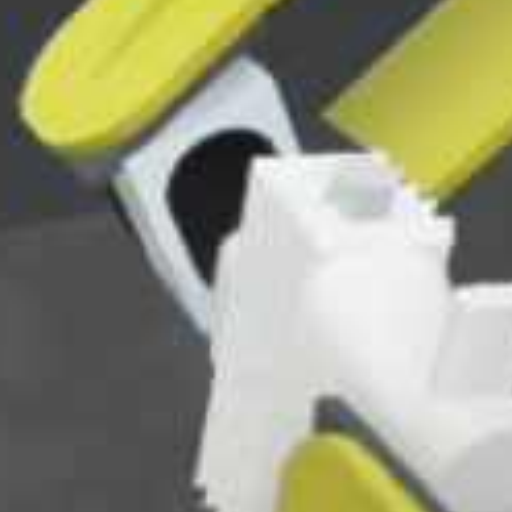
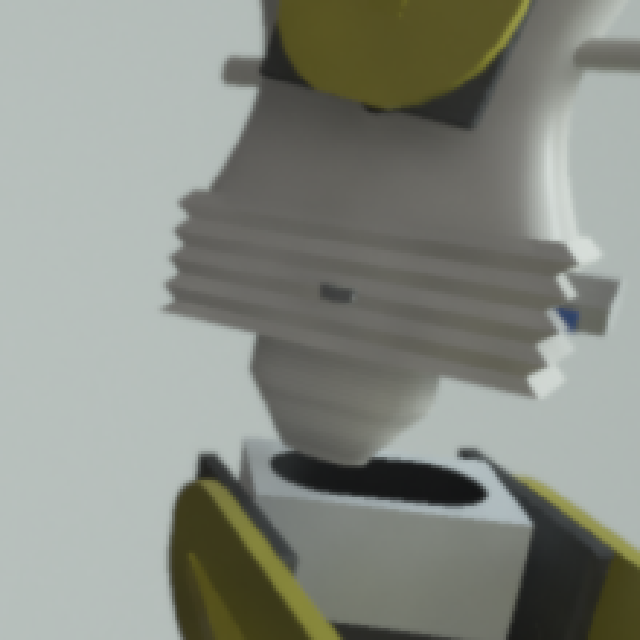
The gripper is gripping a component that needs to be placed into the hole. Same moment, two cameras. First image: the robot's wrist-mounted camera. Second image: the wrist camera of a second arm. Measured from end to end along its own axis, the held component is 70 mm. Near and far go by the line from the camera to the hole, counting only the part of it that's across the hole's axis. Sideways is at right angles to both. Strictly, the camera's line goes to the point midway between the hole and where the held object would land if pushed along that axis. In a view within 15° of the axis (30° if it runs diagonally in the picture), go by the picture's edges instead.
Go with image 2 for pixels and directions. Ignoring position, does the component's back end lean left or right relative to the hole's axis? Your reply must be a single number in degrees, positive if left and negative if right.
-3.0

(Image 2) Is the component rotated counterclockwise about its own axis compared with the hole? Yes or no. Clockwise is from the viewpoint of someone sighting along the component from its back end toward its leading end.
no

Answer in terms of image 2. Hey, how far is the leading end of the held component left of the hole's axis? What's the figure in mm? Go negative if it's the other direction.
+6

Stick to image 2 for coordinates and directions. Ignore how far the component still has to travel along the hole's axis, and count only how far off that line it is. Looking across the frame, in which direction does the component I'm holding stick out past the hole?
To the left.

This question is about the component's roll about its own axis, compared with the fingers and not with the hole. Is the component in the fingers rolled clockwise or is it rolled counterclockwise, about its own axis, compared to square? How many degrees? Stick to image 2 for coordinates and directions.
counterclockwise, 0.4°
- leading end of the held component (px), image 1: (238, 265)
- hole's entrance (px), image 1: (236, 214)
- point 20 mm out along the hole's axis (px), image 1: (327, 318)
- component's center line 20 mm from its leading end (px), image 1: (312, 371)
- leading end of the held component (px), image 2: (321, 452)
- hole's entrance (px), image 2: (374, 476)
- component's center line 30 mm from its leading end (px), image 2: (383, 186)
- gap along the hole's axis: 1 mm
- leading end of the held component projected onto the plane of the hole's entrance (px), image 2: (320, 463)
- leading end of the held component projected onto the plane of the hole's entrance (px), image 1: (232, 259)
